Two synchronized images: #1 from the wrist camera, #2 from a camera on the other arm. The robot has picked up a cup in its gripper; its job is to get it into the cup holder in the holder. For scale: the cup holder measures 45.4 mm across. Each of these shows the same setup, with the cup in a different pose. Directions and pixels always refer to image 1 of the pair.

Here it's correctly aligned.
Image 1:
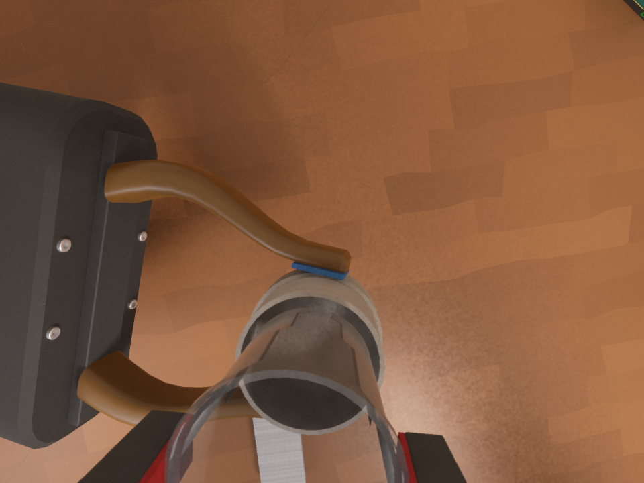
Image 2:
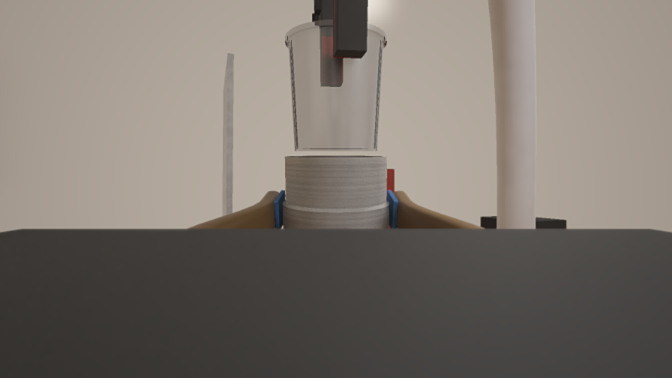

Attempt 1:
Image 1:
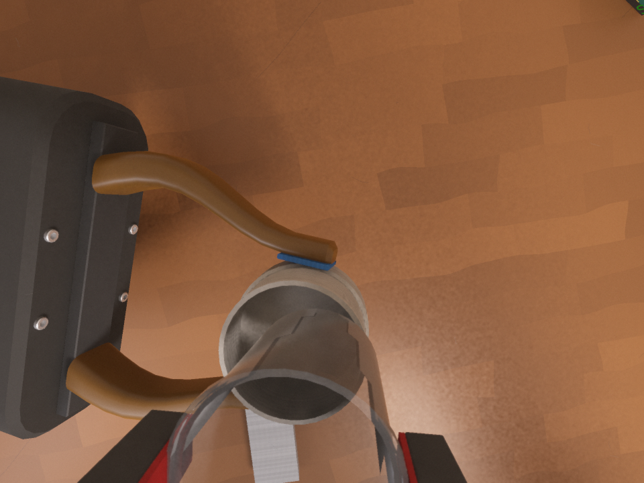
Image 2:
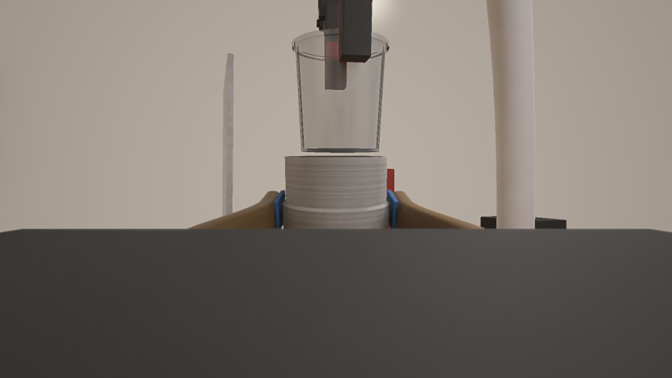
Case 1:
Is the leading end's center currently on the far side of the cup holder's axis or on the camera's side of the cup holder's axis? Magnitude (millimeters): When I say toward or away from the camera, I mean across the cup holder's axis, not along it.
Far side, 1.7 mm

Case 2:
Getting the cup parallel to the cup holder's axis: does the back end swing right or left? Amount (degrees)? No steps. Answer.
Right, 2°
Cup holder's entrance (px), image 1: (292,354)
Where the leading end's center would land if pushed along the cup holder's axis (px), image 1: (316,365)
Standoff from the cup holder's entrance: 2.5 mm
